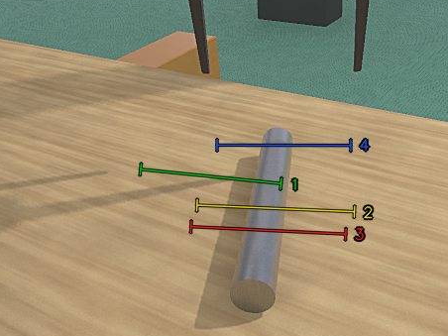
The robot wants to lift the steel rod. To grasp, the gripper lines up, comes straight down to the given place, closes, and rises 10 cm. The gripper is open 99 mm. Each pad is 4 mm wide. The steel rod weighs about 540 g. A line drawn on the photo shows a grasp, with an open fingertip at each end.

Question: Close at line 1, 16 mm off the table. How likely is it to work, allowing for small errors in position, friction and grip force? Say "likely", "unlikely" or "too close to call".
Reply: unlikely
